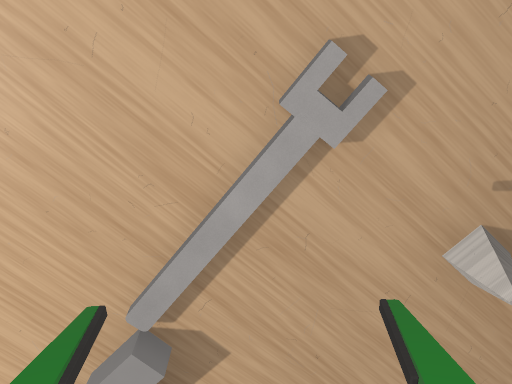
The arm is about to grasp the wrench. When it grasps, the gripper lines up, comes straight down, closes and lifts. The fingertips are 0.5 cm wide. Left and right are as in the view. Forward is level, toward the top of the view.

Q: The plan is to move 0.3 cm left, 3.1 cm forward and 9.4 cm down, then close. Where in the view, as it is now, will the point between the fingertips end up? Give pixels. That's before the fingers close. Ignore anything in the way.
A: (242, 144)

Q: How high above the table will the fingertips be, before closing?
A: 0.7 cm

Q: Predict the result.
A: A finger hits the wrench on the way in.
